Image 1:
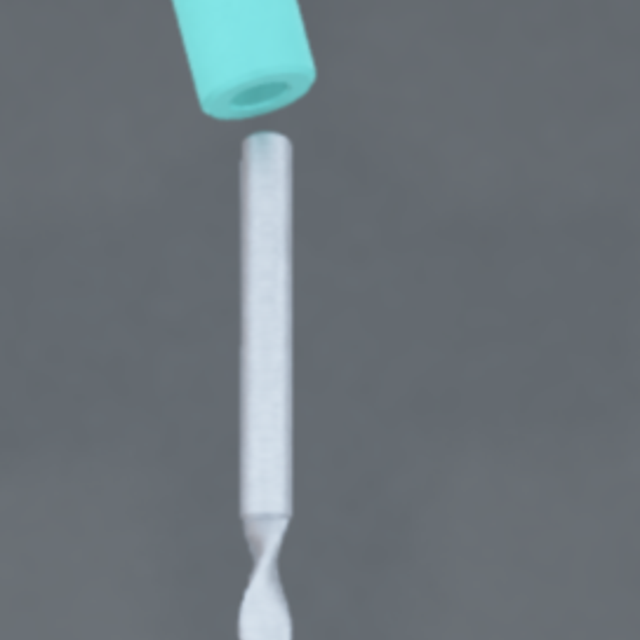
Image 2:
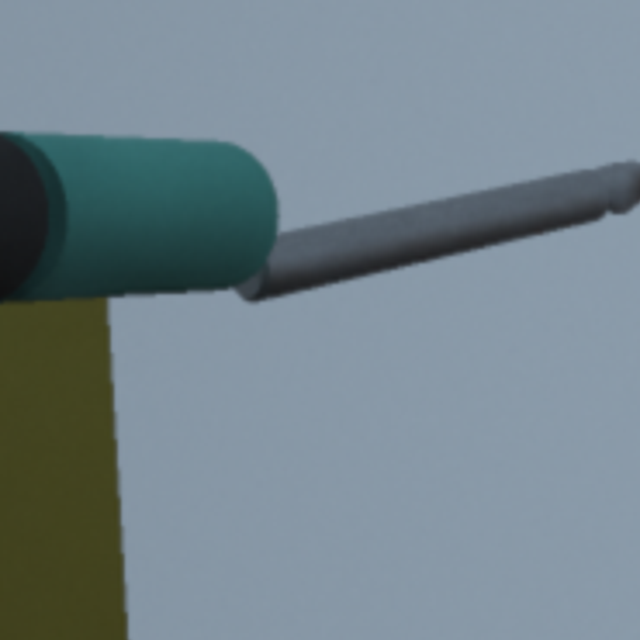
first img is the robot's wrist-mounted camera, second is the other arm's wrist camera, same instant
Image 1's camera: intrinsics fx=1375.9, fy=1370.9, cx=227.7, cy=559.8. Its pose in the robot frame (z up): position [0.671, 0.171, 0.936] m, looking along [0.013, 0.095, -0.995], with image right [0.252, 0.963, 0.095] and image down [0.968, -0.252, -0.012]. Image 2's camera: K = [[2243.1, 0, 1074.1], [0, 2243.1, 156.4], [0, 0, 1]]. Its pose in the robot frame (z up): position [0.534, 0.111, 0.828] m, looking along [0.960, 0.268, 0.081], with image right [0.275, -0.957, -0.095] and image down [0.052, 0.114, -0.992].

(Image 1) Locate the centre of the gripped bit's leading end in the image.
(266, 140)
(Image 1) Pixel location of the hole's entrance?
(259, 96)
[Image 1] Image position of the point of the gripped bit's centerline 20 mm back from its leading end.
(265, 403)
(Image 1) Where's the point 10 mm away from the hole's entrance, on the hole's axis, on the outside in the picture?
(295, 231)
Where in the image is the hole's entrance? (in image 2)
(218, 216)
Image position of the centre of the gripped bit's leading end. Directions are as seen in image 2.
(243, 272)
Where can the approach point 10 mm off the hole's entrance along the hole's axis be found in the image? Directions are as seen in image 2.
(325, 215)
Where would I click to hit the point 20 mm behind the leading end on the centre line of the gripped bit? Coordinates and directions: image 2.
(500, 215)
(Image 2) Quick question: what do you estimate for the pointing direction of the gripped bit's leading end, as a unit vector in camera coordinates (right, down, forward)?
[-0.51, 0.14, -0.85]
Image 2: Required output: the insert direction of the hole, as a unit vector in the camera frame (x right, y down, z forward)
[-0.27, -0.02, -0.96]
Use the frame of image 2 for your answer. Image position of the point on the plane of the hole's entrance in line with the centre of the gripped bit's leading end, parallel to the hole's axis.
(218, 273)
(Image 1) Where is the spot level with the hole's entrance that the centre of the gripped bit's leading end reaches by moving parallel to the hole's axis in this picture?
(258, 112)
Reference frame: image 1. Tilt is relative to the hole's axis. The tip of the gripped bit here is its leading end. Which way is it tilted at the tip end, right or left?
right
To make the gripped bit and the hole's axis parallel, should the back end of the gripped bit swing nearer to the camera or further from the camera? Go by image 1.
Further
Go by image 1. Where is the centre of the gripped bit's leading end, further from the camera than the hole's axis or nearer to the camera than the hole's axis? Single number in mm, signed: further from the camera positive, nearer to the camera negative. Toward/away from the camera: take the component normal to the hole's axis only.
3.2
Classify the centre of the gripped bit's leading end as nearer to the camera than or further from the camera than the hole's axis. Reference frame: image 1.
Further
